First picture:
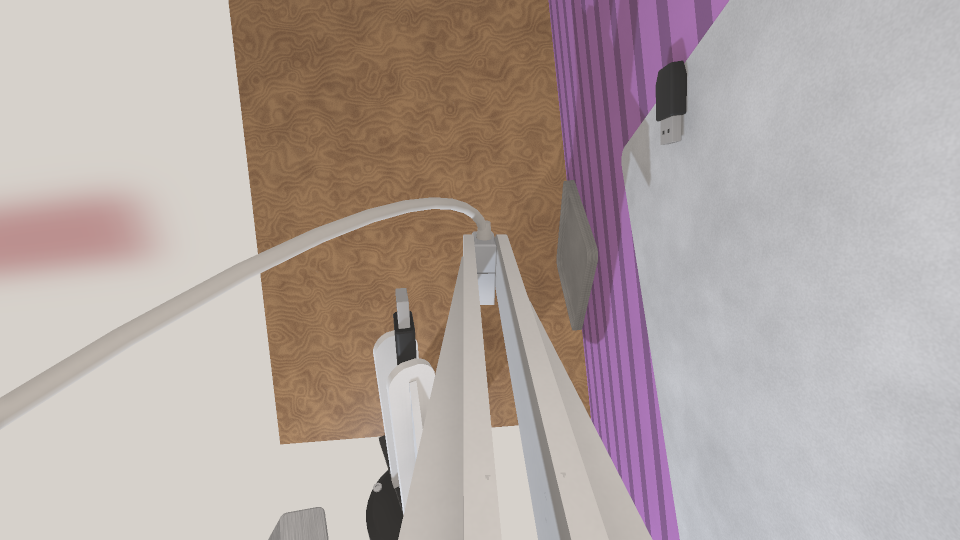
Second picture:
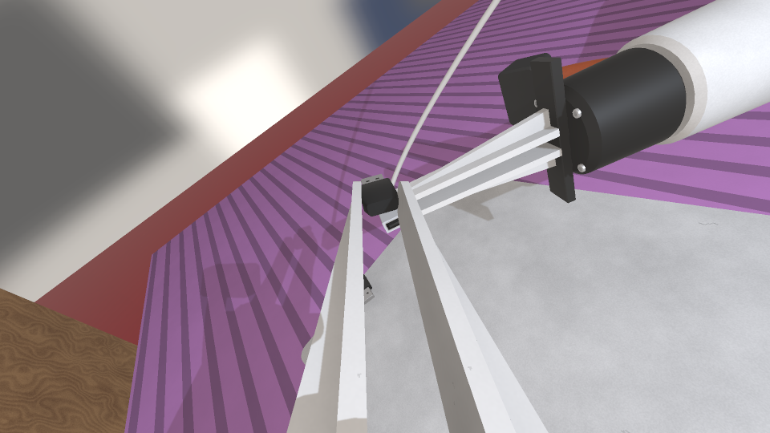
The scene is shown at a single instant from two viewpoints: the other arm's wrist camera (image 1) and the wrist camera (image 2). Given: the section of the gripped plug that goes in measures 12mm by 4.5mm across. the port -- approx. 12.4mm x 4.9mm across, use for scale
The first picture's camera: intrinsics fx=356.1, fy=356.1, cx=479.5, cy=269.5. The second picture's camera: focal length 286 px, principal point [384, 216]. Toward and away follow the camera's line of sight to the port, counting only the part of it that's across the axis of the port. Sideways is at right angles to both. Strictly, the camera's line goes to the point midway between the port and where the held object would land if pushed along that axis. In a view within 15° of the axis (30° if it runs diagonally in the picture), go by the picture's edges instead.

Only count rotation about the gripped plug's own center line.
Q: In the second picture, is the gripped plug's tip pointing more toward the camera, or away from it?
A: away
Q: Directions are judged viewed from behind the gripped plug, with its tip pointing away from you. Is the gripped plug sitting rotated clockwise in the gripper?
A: no
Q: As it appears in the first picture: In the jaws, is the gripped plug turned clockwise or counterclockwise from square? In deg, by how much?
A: clockwise, 14.1 degrees
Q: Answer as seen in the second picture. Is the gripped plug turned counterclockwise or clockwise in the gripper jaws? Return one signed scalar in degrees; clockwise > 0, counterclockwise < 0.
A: -14.1
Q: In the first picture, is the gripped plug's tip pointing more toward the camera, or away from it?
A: toward
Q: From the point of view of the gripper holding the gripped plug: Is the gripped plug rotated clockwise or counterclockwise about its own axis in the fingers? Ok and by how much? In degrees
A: counterclockwise, 14.1 degrees
